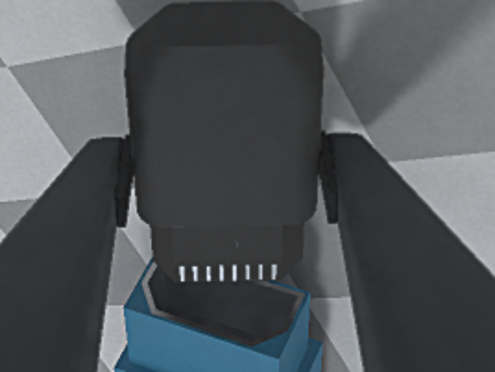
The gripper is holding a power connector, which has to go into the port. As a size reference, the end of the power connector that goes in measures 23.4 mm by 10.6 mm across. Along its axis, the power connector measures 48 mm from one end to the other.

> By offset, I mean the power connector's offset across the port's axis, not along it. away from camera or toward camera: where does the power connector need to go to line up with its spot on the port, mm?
toward camera, 1.3 mm
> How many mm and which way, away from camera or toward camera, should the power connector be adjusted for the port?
1.3 mm toward the camera.
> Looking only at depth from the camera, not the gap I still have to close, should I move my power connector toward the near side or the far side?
Toward the near side.
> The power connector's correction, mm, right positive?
-1.9 mm
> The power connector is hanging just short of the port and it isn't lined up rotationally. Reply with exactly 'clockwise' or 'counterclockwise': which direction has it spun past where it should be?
counterclockwise
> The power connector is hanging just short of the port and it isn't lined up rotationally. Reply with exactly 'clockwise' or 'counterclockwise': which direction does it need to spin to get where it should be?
clockwise
